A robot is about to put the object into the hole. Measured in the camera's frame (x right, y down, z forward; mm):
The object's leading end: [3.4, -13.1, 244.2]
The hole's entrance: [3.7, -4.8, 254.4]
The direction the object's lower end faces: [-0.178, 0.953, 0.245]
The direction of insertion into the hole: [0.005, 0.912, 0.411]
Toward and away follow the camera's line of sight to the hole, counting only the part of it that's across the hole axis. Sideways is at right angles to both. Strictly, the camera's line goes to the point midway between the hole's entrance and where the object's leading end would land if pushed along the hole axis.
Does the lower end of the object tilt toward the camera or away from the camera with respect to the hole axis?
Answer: toward
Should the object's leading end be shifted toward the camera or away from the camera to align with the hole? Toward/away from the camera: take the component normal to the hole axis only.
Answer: away
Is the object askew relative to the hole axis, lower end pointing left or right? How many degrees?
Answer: left, 10°
